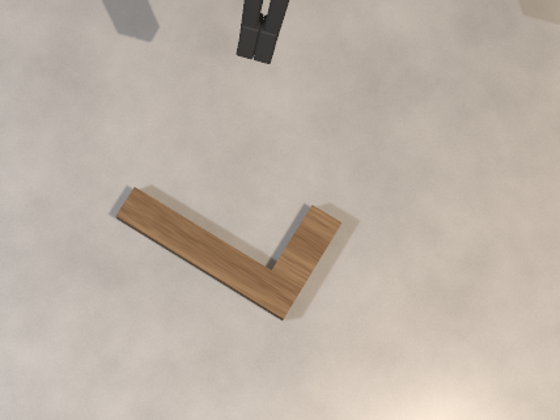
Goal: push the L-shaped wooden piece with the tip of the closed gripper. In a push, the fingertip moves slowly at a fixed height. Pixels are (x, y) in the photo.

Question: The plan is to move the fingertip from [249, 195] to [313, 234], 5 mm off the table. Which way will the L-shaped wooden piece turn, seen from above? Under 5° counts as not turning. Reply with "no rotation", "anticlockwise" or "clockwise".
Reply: clockwise
